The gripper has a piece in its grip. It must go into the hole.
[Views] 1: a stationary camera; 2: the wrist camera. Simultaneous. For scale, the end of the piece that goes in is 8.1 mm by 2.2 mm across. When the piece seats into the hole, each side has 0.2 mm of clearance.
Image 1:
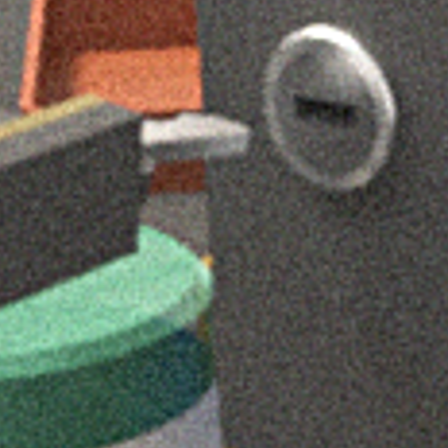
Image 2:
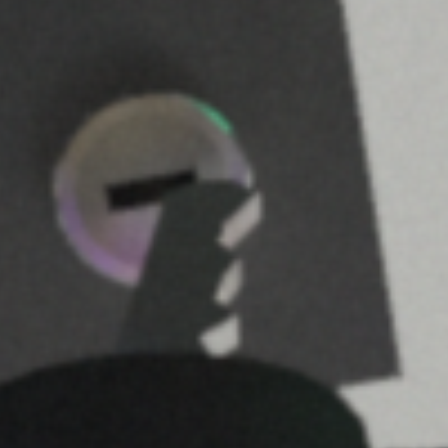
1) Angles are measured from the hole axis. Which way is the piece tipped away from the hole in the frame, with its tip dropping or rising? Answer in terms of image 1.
dropping

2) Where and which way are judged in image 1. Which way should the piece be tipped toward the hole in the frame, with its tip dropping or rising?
rising
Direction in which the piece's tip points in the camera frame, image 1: [0.38, -0.14, 0.92]
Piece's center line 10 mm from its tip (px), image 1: (181, 135)

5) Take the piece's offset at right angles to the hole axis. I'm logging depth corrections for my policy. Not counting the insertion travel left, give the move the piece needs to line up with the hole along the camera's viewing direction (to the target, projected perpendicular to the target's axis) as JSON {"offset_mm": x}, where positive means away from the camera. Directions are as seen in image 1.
{"offset_mm": -5.1}

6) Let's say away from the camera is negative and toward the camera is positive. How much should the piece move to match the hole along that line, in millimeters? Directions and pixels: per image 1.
+5.1 mm

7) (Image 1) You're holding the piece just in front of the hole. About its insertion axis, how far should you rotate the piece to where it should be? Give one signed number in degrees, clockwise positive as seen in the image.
-7°
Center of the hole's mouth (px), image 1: (326, 112)

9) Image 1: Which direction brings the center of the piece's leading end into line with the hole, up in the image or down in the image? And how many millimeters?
1.9 mm down

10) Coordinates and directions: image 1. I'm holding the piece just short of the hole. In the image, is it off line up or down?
up
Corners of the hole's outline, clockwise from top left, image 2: (103, 185), (196, 167), (202, 196), (108, 214)
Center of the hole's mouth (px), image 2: (152, 191)
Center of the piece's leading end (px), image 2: (218, 191)
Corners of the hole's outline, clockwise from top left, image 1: (294, 94), (357, 106), (358, 130), (295, 118)
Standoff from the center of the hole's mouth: 10.2 mm
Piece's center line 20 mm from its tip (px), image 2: (190, 297)
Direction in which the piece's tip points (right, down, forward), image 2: [0.17, -0.46, 0.87]

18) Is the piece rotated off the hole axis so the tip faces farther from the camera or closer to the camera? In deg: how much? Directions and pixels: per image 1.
16° farther

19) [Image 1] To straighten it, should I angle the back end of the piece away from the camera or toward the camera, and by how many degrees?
Away from the camera, 16 degrees
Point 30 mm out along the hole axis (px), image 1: (140, 185)
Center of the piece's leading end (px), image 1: (226, 131)
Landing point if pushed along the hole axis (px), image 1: (286, 108)
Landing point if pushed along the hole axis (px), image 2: (211, 175)
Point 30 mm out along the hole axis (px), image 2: (163, 247)

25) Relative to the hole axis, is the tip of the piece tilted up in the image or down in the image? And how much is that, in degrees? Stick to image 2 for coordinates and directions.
15° up

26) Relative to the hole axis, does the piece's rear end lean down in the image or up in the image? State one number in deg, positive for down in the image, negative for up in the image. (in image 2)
15
